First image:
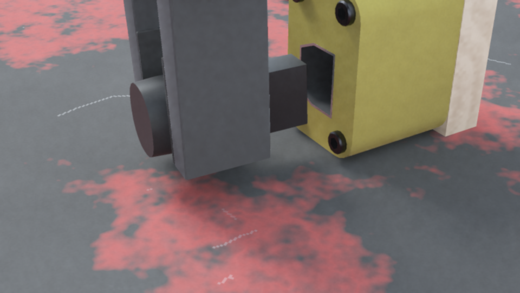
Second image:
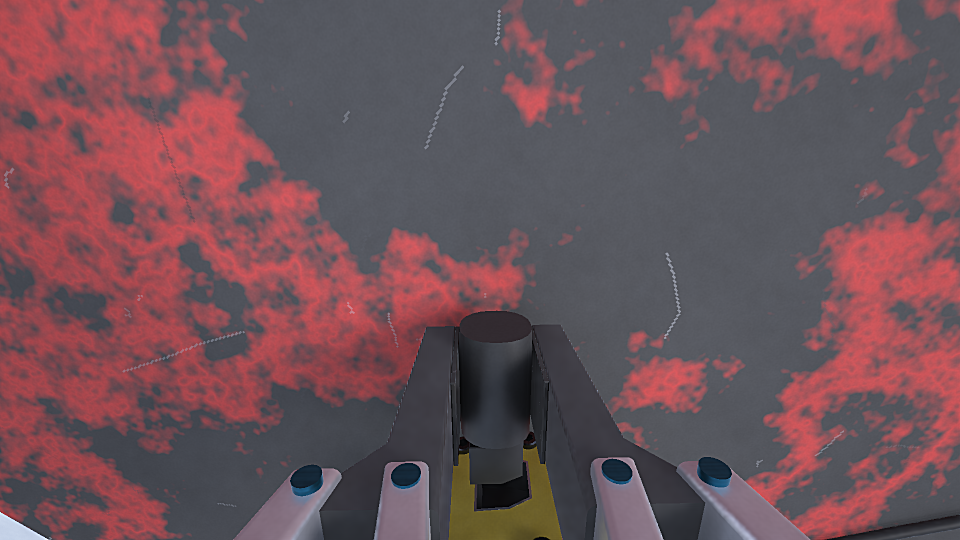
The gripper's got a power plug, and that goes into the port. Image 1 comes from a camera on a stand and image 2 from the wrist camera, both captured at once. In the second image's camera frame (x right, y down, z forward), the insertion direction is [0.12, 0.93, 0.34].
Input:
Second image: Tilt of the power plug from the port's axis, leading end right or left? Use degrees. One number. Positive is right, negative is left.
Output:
-6
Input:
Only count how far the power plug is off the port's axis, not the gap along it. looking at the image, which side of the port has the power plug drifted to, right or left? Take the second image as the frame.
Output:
left
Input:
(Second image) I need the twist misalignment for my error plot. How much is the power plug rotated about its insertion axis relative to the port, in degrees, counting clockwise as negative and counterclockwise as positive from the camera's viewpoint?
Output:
2°
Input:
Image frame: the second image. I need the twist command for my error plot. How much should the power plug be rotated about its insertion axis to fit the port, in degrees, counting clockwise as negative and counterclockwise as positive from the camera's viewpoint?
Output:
-2°
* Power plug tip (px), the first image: [295, 84]
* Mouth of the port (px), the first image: [315, 76]
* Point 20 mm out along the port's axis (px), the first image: [255, 92]
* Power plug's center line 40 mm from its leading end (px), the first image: [158, 116]
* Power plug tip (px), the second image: [495, 460]
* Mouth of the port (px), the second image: [502, 480]
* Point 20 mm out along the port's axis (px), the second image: [495, 428]
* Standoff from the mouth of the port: 8.1 mm
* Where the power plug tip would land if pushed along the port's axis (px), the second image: [497, 481]
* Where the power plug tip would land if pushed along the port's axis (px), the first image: [318, 78]
